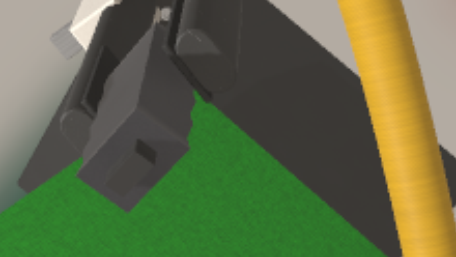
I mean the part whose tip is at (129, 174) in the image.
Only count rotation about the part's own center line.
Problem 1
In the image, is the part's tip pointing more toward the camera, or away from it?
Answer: Toward
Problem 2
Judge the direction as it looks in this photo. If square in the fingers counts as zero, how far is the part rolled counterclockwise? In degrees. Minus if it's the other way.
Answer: 14
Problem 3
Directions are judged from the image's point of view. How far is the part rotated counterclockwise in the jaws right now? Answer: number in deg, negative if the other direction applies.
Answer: 14
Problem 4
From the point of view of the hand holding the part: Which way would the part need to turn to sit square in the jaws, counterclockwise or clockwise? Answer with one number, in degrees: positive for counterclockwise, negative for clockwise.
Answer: 14
